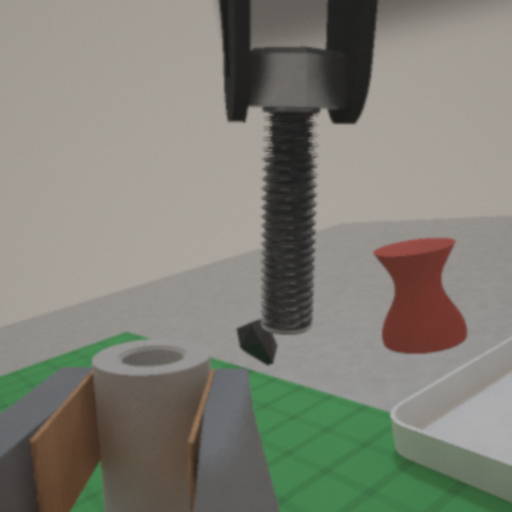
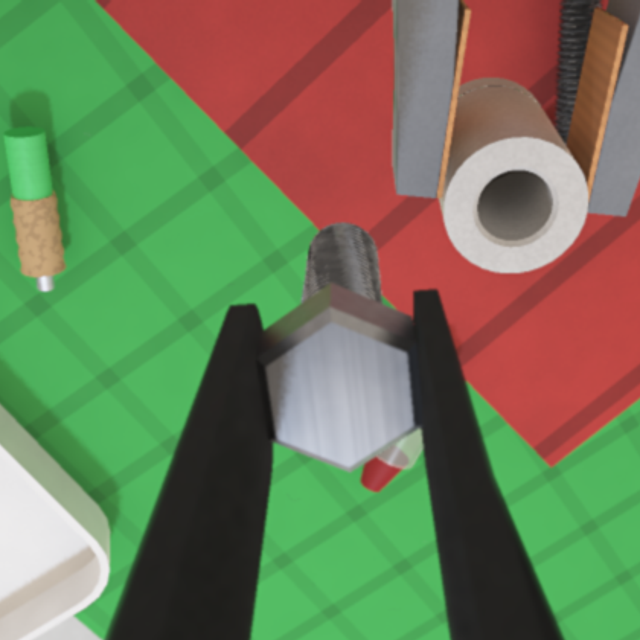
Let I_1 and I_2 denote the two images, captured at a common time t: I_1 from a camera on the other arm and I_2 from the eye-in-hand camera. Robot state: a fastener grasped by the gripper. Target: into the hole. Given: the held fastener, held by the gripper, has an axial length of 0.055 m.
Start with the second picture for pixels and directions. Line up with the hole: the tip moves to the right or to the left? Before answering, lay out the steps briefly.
Tip at [342, 255], hole at [515, 207]
Gap along the axis ≈ 3.7 mm
Pushed straight in, it lands at [342, 246]
Its miss has a component of 177.3 px to the left
Scale that way ≈ 5.99 px/mm
Offset = 177.3 / 5.99 = 29.6 mm
Answer: Right

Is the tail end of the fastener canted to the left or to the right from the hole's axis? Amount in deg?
Right, 1 degree

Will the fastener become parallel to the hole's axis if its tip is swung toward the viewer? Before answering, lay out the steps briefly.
Tip at [342, 255]
50 mm back along its center line: [340, 377]
If it were straight, that would be at [341, 415]
The difference has a component of 36.2 px toward the viewer
At about 7.02 px/mm, that's 36.2 / 7.02 = 5.2 mm
Its tail end leans asin(5.2 / 50) = 6° that way, so its tip points away from the viewer
Answer: Yes
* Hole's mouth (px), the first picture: [152, 355]
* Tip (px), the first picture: [286, 326]
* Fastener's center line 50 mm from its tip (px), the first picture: [291, 83]
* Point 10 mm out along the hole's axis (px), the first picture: [150, 308]
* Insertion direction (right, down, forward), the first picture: [0.00, 0.97, 0.24]
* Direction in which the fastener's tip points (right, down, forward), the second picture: [0.03, -0.40, 0.92]
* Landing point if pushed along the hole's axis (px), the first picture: [286, 341]

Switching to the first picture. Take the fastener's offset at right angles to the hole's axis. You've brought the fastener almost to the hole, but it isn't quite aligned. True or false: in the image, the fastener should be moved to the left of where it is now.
True

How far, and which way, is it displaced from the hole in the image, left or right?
28.8 mm right
